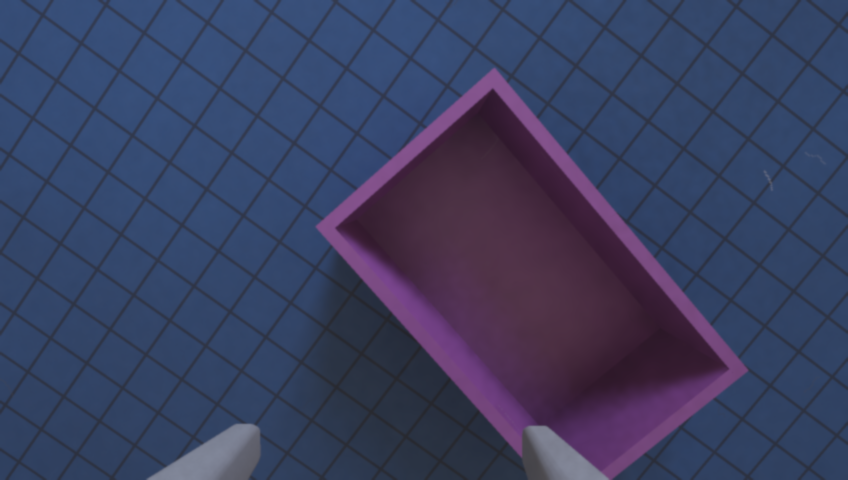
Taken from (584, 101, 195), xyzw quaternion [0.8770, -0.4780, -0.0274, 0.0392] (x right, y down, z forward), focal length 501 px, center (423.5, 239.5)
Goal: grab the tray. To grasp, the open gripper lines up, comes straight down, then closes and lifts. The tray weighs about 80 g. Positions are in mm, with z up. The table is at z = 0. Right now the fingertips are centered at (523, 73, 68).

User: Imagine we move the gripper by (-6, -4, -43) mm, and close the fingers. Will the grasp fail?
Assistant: Yes
